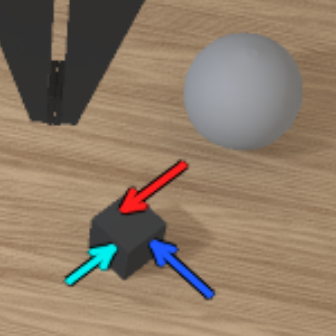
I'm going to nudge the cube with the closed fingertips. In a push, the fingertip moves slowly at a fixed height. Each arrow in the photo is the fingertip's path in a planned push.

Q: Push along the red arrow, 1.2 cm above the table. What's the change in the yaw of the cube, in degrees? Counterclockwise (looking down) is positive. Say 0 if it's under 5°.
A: 42
